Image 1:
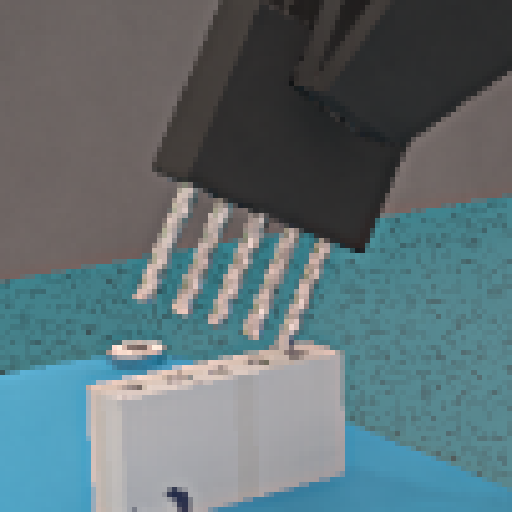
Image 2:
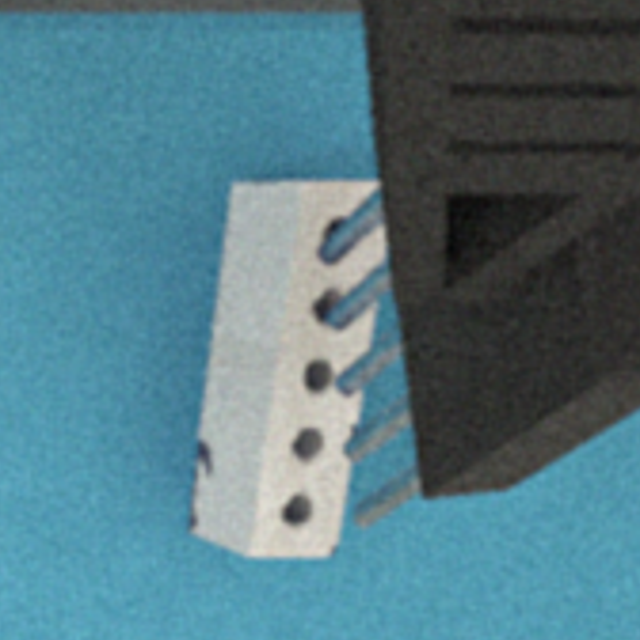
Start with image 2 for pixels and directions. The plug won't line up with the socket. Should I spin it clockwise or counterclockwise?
Spin it 5° clockwise.

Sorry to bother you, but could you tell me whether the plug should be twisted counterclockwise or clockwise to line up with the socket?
Clockwise

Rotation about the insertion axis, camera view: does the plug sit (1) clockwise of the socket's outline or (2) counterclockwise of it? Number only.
2

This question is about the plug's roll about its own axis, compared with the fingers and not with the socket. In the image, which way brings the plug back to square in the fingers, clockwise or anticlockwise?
clockwise

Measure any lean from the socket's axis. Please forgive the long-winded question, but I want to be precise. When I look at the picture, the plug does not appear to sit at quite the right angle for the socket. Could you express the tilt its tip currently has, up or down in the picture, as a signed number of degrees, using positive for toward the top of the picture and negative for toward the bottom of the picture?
-26°
